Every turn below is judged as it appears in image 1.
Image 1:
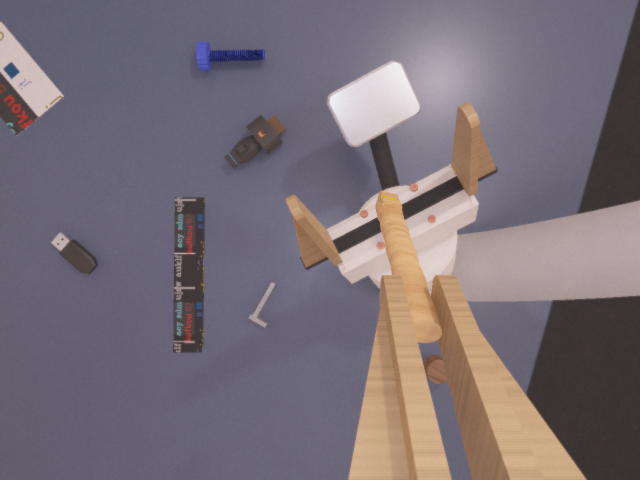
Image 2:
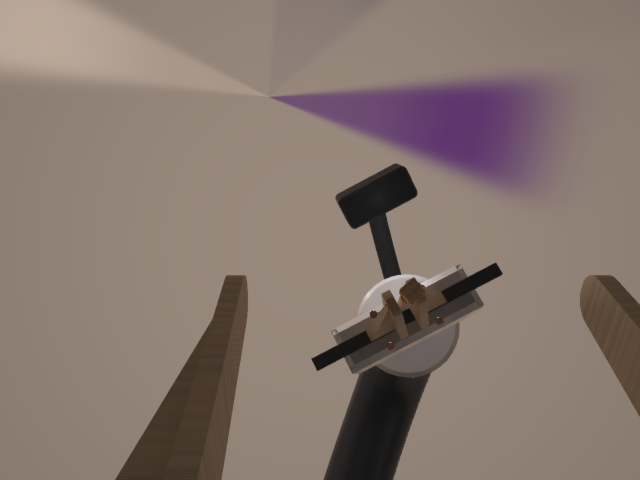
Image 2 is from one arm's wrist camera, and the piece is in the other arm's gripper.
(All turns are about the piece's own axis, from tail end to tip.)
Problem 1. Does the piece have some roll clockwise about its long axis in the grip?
yes
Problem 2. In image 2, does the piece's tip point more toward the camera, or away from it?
toward
